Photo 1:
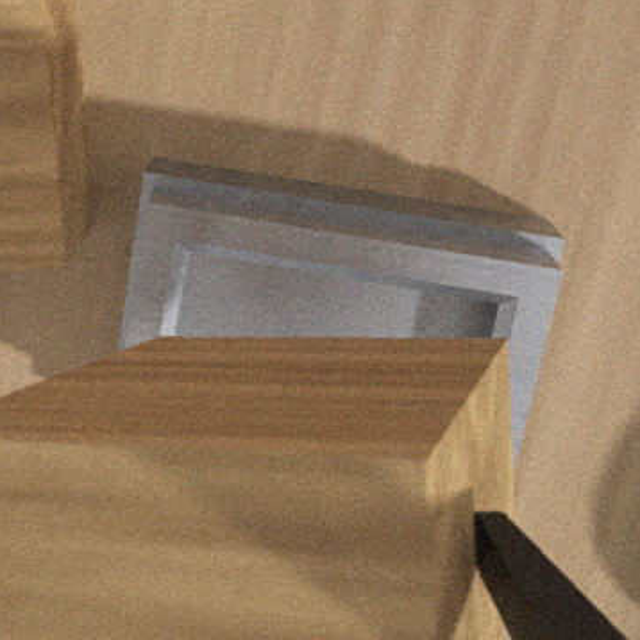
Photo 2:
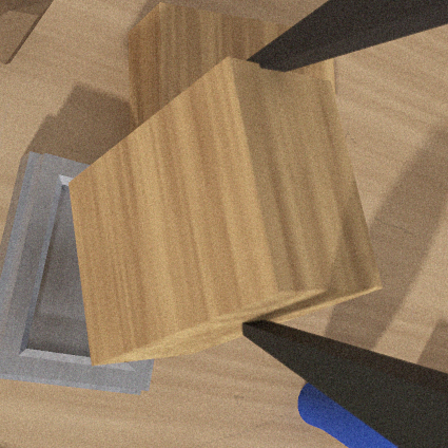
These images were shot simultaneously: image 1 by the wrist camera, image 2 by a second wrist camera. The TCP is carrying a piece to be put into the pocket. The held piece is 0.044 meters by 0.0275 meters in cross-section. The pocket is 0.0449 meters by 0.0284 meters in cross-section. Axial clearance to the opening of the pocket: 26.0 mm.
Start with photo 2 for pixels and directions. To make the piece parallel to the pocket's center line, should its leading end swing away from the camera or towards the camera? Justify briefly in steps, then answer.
Leading end at (130, 270)
50 mm back along its center line: (260, 199)
If it were straight, that would be at (223, 259)
The difference has a component of 49.5 px away from the camera
At about 4.55 px/mm, that's 49.5 / 4.55 = 10.9 mm
Its rear end leans asin(10.9 / 50) = 13° that way, so its leading end points towards the camera
=> away
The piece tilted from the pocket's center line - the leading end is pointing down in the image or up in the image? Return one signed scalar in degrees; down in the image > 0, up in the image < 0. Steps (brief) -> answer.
Leading end at (130, 270)
50 mm back along its center line: (260, 199)
If it were straight, that would be at (223, 259)
The difference has a component of 56.0 px up in the image
At about 5.21 px/mm, that's 56.0 / 5.21 = 10.7 mm
Its rear end leans asin(10.7 / 50) = 12° that way, so its leading end points down in the image
=> 12
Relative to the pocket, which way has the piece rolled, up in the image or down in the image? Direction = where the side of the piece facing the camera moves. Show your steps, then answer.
Across its leading end, its midline runs from (117, 186) to (143, 360)
Matched to the pocket, that would run from (136, 190) to (123, 359)
So it's rolled about 14° down in the image
=> down
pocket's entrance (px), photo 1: (323, 371)
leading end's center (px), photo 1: (327, 445)
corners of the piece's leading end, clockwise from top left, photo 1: (158, 336), (507, 337), (518, 568), (169, 539)
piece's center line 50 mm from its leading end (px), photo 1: (203, 565)
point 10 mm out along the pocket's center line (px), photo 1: (324, 397)
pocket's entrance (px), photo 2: (97, 273)
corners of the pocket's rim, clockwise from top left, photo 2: (64, 183), (159, 207), (130, 363), (28, 348)
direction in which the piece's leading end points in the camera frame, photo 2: [-0.65, 0.35, 0.68]
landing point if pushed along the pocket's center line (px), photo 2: (97, 274)
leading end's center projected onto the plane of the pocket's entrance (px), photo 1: (323, 371)
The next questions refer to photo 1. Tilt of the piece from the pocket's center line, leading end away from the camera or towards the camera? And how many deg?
away, 12 degrees
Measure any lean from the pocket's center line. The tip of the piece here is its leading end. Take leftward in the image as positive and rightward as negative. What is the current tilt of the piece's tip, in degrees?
-13°
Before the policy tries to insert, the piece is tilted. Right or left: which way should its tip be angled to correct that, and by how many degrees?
Left, 13 degrees
